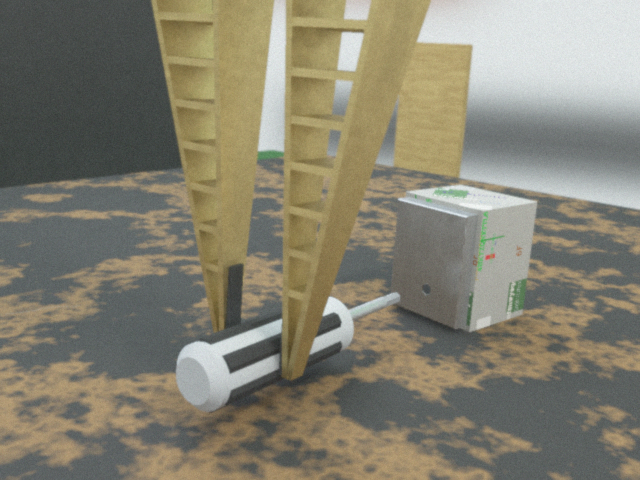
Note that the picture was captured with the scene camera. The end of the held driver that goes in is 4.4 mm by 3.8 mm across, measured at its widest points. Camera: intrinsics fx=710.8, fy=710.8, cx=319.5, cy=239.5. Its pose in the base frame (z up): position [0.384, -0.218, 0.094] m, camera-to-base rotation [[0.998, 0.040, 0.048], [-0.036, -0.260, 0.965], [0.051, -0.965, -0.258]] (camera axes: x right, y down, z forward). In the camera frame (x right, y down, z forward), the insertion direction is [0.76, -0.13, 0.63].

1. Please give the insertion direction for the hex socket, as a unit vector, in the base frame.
[0.79, 0.62, 0.00]
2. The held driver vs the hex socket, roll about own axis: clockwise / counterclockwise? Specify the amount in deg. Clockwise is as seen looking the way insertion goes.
Unclear from this view: somewhere between 17° clockwise and 14° counterclockwise. A closer look or another angle would help.
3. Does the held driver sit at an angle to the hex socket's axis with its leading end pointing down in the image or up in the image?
up
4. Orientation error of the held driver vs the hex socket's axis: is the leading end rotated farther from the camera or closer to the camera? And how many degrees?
farther, 12°
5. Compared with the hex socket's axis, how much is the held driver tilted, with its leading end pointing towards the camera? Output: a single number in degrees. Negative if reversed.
-12
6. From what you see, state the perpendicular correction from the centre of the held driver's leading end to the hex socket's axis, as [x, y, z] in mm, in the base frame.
[0.0, 0.0, 0.0]
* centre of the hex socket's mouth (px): (426, 289)
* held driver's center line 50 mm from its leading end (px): (319, 328)
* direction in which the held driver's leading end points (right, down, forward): [0.61, -0.15, 0.78]
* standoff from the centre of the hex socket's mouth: 0.018 m
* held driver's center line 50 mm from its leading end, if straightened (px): (296, 322)
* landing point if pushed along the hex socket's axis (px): (426, 289)
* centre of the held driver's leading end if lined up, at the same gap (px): (396, 297)
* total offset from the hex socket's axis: 0.000 m
